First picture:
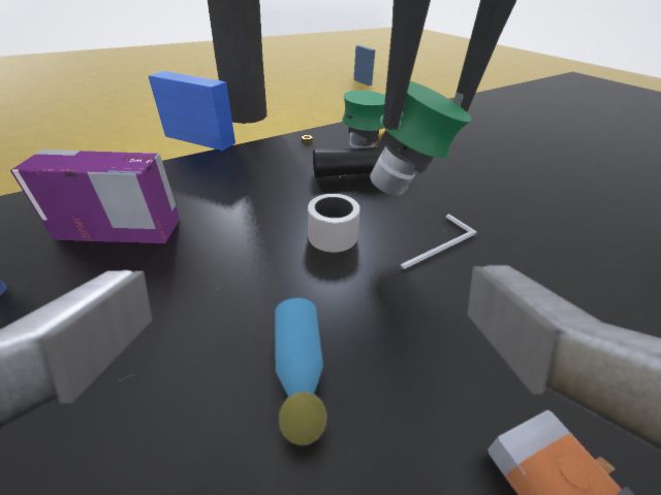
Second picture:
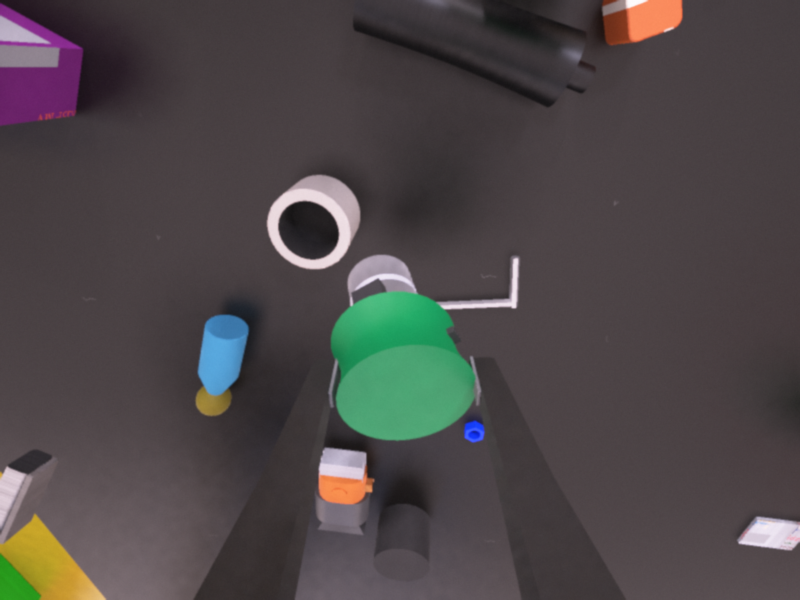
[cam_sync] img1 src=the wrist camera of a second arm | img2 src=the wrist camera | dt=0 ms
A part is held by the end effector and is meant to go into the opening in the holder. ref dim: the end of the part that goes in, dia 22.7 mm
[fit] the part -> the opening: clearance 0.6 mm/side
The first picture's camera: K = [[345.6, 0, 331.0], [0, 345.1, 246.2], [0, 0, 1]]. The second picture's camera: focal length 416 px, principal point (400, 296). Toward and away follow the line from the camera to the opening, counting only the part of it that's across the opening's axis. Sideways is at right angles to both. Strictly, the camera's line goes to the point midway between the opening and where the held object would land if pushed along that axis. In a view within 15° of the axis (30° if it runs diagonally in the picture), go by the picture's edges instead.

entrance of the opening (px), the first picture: (333, 207)
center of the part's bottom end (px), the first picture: (386, 184)
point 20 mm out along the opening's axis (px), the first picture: (335, 178)
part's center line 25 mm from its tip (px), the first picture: (407, 147)
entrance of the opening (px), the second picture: (308, 231)
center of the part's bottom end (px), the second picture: (378, 279)
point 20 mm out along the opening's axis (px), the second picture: (292, 251)
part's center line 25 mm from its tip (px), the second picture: (390, 327)
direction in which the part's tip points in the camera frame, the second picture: [-0.19, -0.63, 0.75]
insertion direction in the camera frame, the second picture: [0.08, -0.48, 0.87]
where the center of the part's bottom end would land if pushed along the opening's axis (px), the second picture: (383, 262)
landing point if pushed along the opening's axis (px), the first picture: (383, 205)
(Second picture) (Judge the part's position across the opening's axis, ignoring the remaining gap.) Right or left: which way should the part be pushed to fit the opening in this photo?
It should be pushed to the left.
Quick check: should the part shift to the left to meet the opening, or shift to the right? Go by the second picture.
It should shift to the left.
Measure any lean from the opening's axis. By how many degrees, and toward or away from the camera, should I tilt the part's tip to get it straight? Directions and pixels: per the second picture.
2 degrees, away from the camera.
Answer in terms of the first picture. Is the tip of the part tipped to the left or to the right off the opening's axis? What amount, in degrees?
19° left
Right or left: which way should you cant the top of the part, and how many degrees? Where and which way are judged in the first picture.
Left, 19 degrees
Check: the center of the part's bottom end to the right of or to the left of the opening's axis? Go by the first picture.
right
